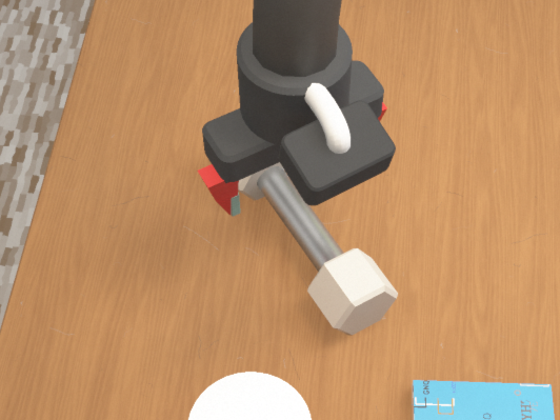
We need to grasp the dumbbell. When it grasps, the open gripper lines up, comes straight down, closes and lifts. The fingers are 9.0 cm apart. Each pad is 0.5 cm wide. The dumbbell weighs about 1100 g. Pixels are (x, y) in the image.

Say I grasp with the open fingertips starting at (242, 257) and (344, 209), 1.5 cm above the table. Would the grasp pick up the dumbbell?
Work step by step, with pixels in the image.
Way in: clear.
The fingers overlap it by 2.2 cm from their tips.
Width at the pads: 2.3 cm
Once gripped, the pads press on it head-on.
Weight: about 1100 g
Center of mass: (302, 223), 0.1 cm horizontally from the middle of where it's gripped
The pads can hold that.
Answer: Yes
